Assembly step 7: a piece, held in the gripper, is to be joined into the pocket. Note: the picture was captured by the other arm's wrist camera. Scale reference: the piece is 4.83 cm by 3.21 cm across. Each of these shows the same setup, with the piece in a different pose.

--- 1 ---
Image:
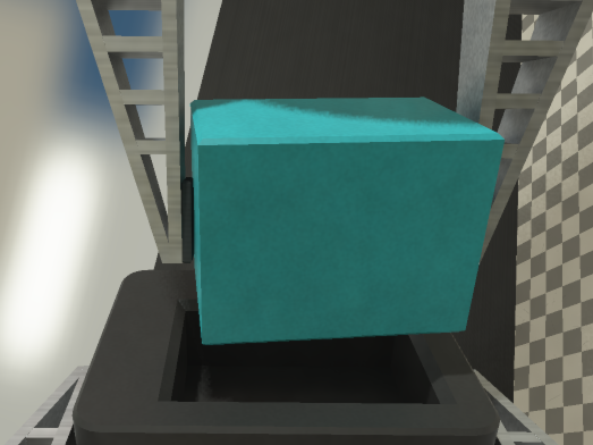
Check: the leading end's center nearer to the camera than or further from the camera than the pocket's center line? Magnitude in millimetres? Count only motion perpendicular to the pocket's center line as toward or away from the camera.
Further, 3 mm
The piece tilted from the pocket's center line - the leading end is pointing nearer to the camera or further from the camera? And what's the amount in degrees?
0°
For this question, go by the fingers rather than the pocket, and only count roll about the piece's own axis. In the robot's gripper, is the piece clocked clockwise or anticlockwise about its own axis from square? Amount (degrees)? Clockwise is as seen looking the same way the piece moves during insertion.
Anticlockwise, 6°
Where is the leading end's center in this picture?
(316, 297)
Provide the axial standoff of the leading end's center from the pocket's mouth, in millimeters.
10 mm

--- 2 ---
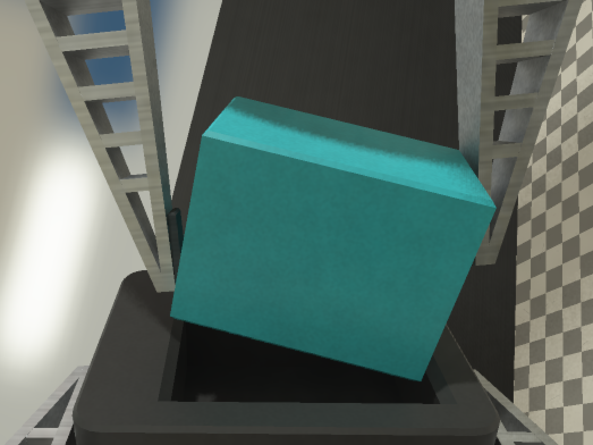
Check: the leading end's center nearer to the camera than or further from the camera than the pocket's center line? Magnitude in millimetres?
Further, 5 mm
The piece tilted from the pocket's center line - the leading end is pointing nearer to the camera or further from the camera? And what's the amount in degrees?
0°
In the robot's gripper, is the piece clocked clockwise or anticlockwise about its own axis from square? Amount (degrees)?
Clockwise, 9°
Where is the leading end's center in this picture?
(298, 309)
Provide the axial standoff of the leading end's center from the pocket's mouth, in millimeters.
5 mm
